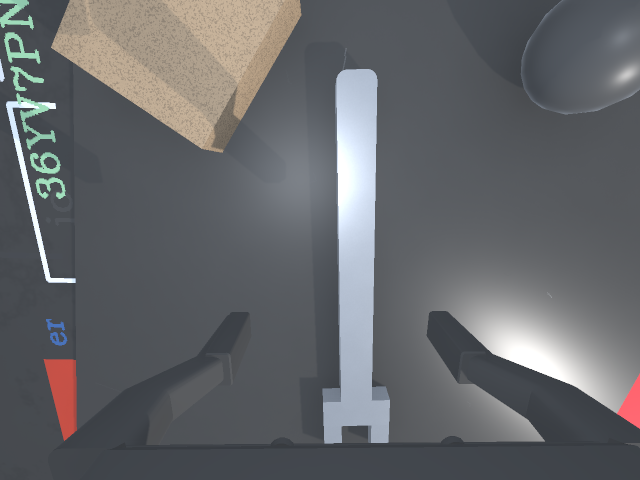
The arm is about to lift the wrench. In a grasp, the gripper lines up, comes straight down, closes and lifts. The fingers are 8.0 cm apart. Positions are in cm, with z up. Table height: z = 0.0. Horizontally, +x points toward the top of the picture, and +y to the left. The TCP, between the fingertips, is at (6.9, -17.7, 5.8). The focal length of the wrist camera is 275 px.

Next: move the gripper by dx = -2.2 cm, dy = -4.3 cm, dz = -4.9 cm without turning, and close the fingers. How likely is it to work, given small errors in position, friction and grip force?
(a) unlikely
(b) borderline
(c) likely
b
